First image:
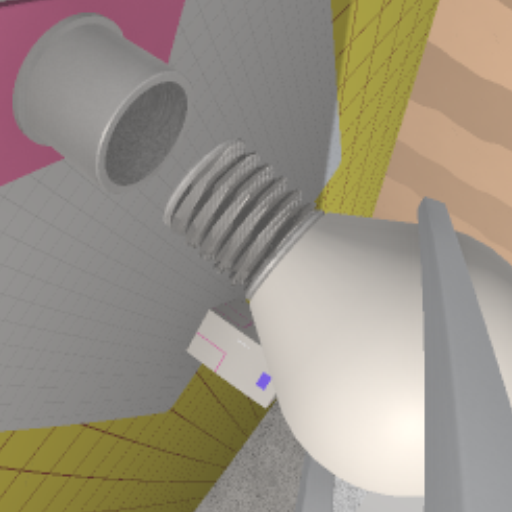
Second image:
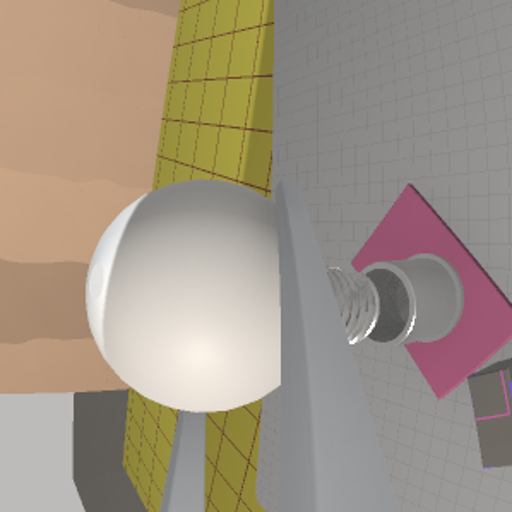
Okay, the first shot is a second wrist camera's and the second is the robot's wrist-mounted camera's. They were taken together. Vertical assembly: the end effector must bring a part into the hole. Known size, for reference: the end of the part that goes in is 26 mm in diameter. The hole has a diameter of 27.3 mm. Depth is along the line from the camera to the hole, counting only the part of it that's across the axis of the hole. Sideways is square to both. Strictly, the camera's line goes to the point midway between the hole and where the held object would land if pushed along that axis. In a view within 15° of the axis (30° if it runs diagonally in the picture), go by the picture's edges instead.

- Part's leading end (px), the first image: [201, 179]
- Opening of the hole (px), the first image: [148, 134]
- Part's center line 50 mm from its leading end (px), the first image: [375, 331]
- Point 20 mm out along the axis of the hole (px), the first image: [213, 179]
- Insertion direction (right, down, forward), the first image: [-0.84, -0.51, 0.21]
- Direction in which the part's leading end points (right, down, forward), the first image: [-0.76, -0.64, 0.10]
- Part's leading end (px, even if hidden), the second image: [350, 307]
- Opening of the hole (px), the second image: [380, 305]
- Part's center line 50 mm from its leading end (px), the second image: [234, 299]
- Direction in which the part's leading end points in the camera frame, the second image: [0.79, 0.26, 0.55]
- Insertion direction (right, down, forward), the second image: [0.87, 0.11, 0.48]
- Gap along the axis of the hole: 17.1 mm
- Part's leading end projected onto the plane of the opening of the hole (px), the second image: [383, 302]
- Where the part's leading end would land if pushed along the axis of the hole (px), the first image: [146, 141]
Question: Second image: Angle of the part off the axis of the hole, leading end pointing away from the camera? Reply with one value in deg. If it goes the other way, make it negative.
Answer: 9
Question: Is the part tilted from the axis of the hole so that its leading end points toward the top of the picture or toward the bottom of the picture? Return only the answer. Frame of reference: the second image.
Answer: Down
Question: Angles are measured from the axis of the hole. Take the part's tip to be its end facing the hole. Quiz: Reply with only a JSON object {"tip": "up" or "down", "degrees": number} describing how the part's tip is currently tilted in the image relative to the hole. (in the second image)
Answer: {"tip": "down", "degrees": 7}
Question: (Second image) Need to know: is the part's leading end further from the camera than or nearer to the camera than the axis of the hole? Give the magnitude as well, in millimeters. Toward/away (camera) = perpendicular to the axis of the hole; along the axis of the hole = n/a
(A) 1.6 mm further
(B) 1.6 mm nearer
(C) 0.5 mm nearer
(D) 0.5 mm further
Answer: B
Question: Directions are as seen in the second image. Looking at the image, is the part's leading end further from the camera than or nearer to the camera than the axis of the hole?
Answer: Nearer
